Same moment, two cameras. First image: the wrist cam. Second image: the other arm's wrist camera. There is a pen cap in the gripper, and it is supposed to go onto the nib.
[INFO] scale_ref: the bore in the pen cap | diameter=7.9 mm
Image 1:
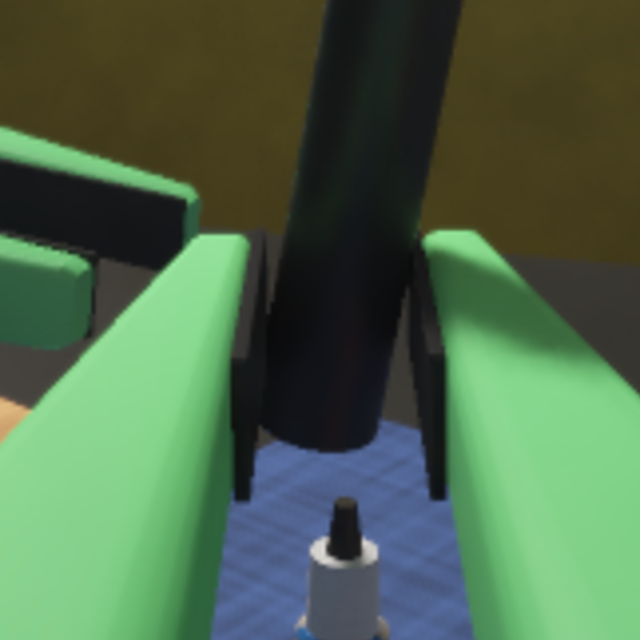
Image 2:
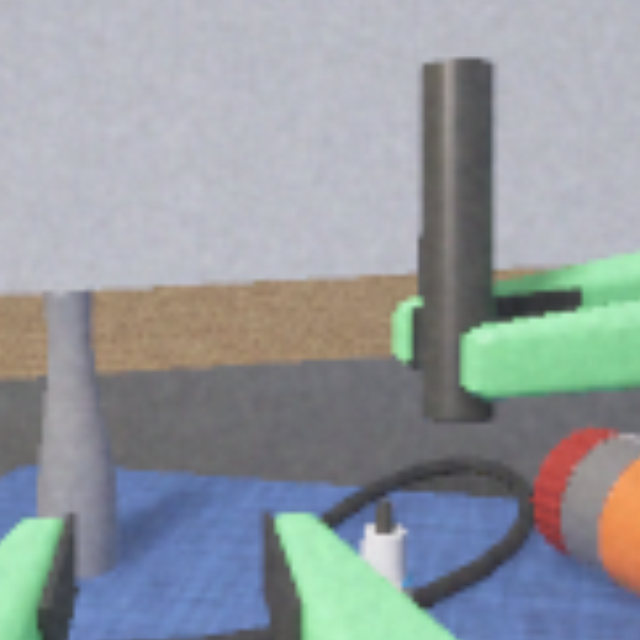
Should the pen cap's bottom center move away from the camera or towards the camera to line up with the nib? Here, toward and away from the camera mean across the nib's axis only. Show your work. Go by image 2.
Image 2: bottom at (457, 419), nib at (385, 500)
Image 1: bottom at (314, 421), nib at (345, 502)
Let g be the gap along the axis, d the offset away from image 2's camera, and s the offset to the right in image 2
s ≈ 10.9 mm
In image 2 it looks 12.8 mm out along the axis: 0.94 g + 0.34 d - 0.01 s = 12.8
In image 1 it looks -2.9 mm across the axis (right is positive): 0.86 d - 0.52 s = -2.9
Solving: g = 12.6 mm, d = 3.2 mm
So: Towards

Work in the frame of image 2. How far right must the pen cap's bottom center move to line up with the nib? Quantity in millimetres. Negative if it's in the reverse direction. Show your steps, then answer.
Bottom at (457, 419), nib at (385, 500)
Gap along the axis ≈ 12.6 mm
Pushed straight on, it lands at (456, 496)
Its miss has a component of 71.3 px right
Scale that way ≈ 6.55 px/mm
Offset = 71.3 / 6.55 = 10.9 mm
So: -10.9

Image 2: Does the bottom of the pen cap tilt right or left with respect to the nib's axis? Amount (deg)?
Right, 1 degree

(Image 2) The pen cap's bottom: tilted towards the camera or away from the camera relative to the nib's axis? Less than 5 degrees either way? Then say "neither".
Towards

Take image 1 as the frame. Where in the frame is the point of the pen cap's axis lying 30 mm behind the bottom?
(376, 93)

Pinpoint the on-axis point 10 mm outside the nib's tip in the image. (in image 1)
(348, 400)

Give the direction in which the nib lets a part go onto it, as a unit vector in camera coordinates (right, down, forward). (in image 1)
[-0.02, 0.99, 0.12]

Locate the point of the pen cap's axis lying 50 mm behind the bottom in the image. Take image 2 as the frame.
(456, 96)

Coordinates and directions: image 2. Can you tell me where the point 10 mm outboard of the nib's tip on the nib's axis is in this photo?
(385, 439)

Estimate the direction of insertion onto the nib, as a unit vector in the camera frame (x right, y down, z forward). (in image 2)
[0.03, 0.98, 0.18]

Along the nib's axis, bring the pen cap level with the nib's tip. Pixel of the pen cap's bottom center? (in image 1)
(311, 558)

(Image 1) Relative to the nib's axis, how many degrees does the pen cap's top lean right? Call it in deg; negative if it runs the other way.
9

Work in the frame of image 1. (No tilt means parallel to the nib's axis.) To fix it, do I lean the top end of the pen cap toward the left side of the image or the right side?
Left side
